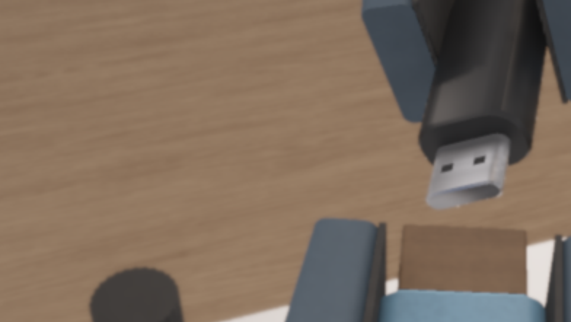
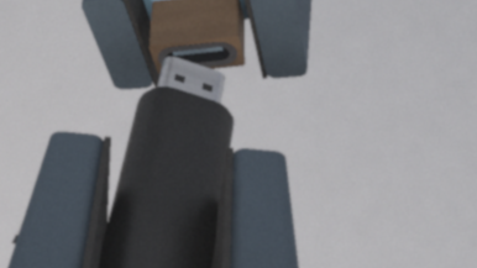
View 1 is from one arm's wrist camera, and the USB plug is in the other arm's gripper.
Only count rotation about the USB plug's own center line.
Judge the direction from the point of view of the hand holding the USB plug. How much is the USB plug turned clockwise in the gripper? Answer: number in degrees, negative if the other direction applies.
14
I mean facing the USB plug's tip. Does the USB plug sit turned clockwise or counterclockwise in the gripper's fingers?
counterclockwise
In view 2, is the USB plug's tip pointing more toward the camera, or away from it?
away
